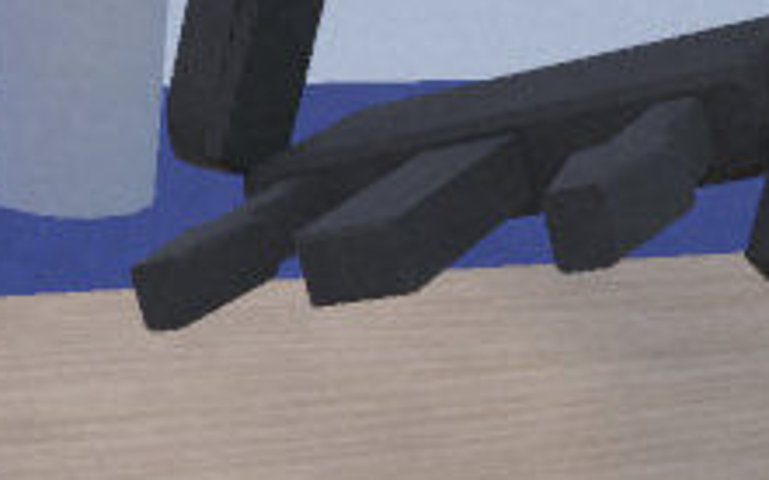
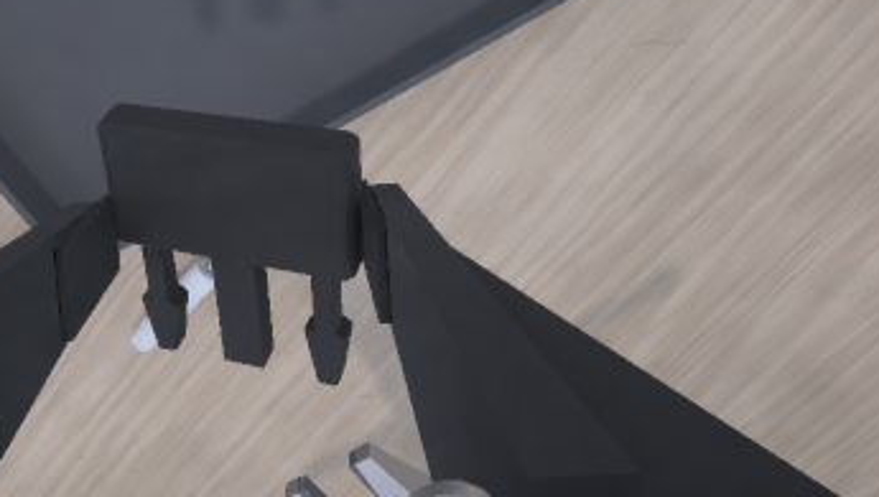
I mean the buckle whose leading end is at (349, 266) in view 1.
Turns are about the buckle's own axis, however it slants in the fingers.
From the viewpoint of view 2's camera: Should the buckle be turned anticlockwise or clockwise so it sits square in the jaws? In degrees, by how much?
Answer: anticlockwise, 20.5°
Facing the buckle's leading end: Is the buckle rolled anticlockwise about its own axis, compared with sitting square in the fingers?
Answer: yes
